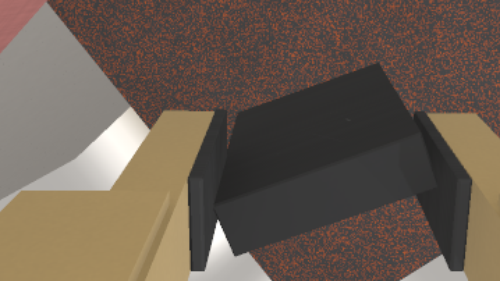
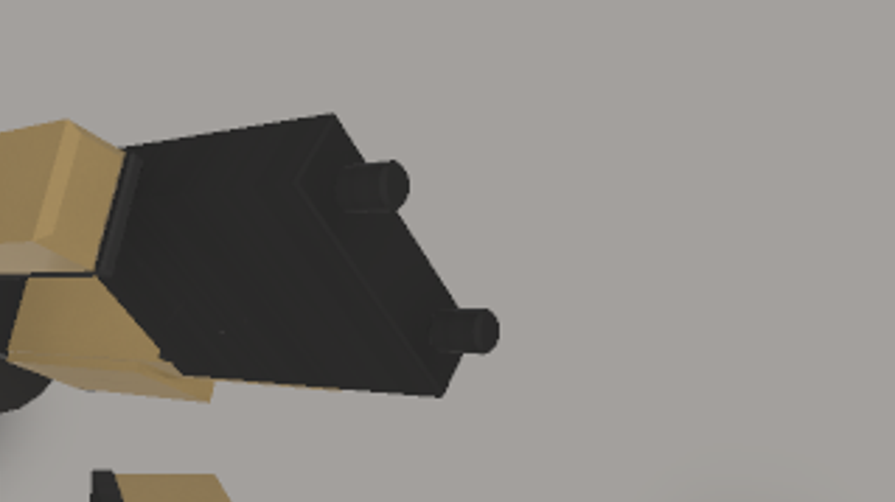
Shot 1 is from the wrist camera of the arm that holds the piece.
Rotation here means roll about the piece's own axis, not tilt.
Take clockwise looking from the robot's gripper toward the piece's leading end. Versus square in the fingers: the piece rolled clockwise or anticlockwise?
anticlockwise

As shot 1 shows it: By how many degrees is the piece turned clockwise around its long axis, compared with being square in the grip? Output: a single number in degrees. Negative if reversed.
-21
